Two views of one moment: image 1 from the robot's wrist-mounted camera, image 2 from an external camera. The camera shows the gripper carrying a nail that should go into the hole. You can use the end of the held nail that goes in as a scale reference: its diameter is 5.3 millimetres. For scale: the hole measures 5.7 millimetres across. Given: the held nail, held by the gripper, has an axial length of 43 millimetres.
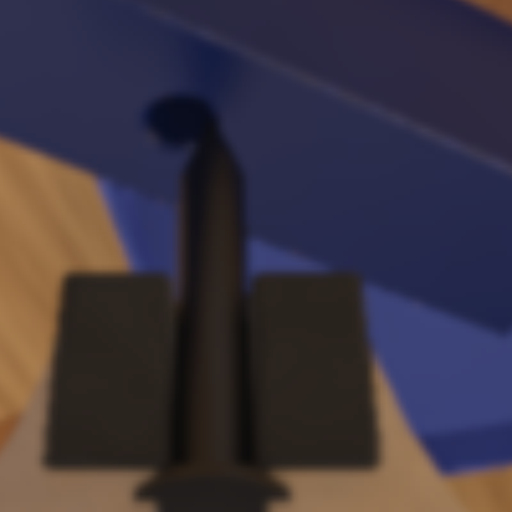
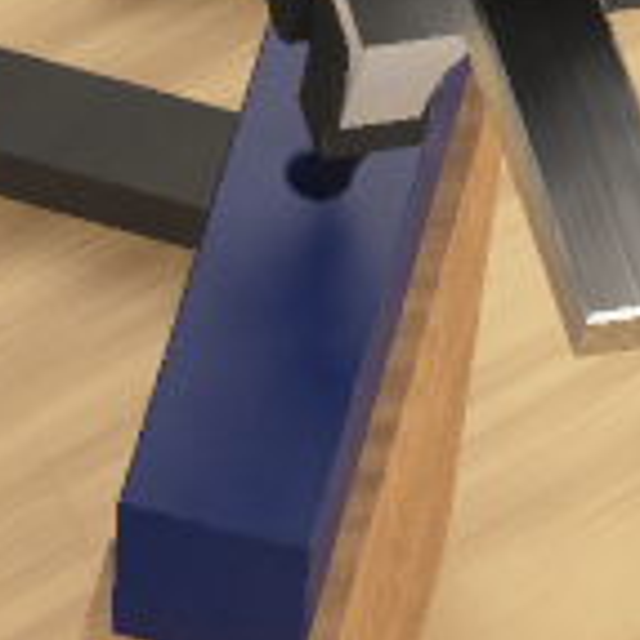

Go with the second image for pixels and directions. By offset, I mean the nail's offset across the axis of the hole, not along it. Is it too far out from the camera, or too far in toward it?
Too far in toward the camera, 2.4 mm.
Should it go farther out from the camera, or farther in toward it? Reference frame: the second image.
Farther out from the camera, 2.4 mm.
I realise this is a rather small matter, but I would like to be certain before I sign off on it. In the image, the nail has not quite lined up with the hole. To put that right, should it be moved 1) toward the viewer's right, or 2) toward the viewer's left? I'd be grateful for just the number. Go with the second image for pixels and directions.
2
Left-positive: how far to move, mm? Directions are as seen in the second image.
1.3 mm
